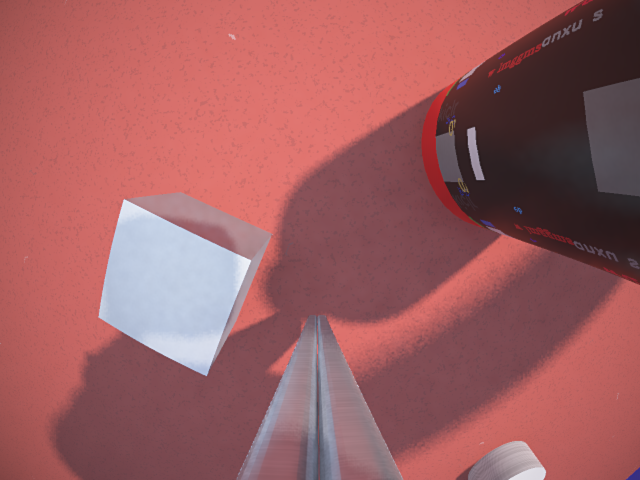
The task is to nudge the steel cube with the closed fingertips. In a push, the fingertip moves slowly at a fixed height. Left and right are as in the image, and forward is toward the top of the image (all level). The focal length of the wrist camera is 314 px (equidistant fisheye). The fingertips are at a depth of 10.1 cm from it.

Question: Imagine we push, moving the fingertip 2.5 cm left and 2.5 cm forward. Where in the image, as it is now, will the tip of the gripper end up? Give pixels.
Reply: [237, 258]

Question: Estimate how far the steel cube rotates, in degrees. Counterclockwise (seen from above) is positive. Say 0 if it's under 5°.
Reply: 23
